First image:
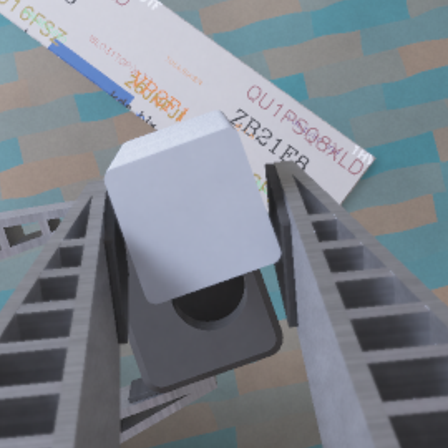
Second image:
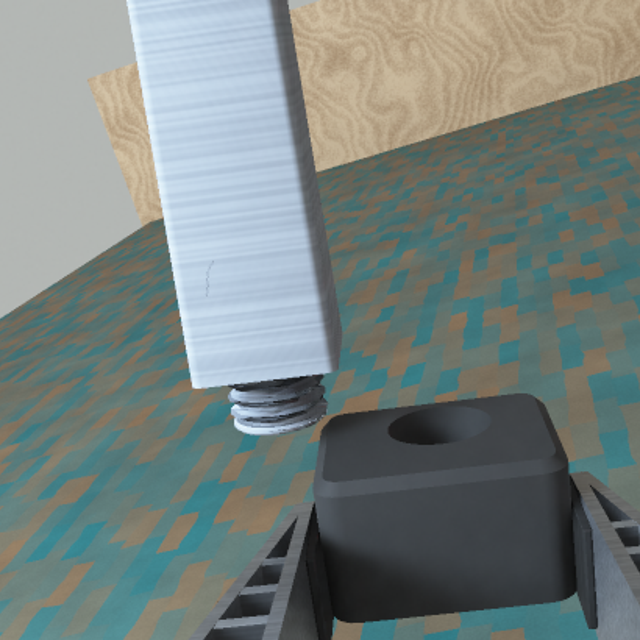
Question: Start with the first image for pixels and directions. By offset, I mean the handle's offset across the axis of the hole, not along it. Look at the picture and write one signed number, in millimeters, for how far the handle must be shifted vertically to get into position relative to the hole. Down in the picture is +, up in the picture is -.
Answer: +25.5 mm
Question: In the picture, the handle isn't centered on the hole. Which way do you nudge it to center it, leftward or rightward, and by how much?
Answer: Rightward, 4.3 mm
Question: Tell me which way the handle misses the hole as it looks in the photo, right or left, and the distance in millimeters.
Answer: Left, 4.3 millimeters
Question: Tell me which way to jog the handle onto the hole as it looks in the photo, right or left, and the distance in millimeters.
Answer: Right, 4.3 millimeters
